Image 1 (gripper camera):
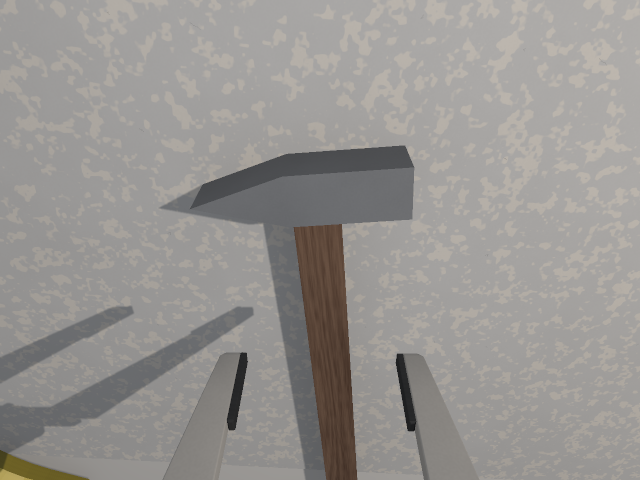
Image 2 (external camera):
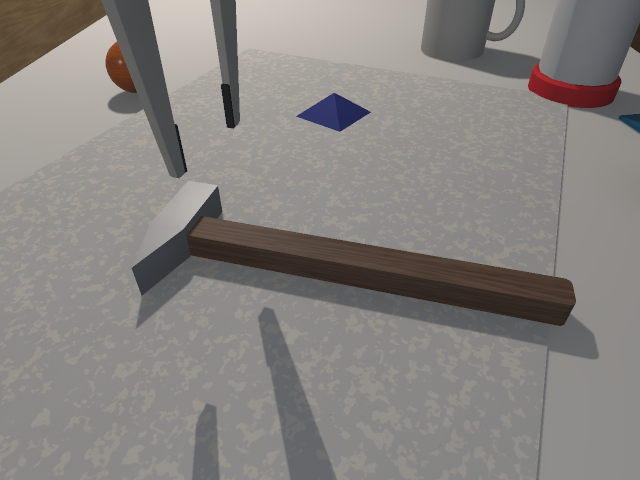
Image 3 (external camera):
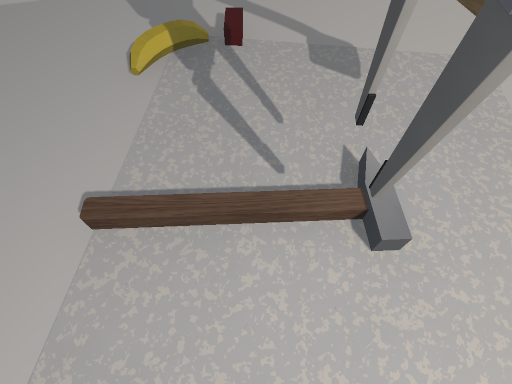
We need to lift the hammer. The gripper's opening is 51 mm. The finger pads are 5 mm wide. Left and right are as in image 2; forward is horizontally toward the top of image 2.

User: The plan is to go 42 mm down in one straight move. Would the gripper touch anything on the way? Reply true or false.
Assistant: false
